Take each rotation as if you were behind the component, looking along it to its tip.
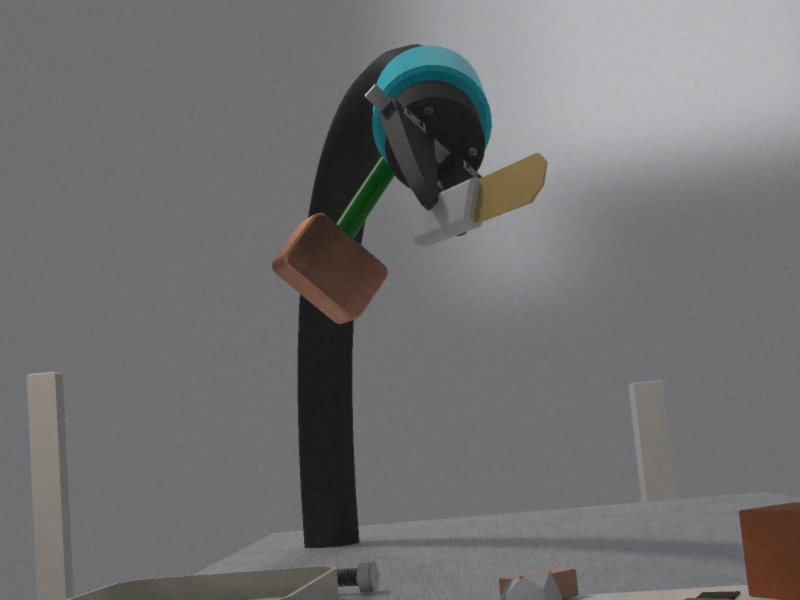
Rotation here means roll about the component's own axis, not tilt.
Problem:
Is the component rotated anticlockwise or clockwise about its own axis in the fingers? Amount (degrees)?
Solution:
24.7° clockwise
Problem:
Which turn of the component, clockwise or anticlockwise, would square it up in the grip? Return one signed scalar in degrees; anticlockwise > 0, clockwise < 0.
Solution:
24.7
